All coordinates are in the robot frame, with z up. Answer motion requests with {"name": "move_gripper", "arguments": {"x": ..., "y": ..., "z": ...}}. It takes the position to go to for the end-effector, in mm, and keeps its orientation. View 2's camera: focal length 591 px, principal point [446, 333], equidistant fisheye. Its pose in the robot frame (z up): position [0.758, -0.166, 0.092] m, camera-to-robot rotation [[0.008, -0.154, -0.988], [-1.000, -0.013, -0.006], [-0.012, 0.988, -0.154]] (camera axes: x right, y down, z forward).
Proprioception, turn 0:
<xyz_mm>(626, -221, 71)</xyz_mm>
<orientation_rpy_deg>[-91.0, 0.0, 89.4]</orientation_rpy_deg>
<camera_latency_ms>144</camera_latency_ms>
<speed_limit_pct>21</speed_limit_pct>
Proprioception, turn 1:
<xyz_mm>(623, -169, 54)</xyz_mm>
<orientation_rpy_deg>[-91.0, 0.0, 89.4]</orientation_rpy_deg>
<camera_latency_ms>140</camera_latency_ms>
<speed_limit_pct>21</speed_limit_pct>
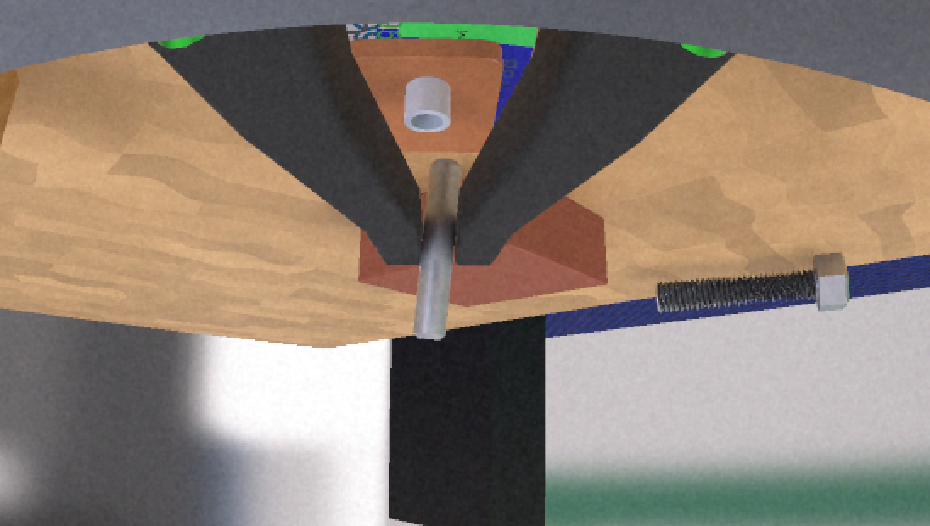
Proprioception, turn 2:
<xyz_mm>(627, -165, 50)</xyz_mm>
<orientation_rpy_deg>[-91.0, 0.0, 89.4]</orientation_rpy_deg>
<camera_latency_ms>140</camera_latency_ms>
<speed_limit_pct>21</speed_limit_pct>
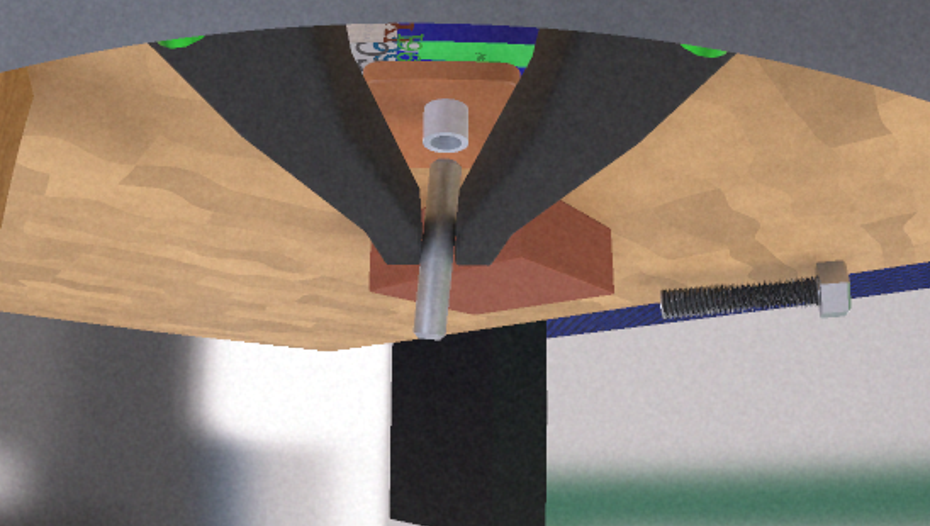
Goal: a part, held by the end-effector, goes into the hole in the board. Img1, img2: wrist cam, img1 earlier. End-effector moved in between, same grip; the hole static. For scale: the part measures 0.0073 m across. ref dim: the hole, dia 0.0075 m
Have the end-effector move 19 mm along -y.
{"name": "move_gripper", "arguments": {"x": 627, "y": -184, "z": 50}}
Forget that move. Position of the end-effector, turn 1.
(623, -169, 54)
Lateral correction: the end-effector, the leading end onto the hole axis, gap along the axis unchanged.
{"name": "move_gripper", "arguments": {"x": 625, "y": -165, "z": 50}}
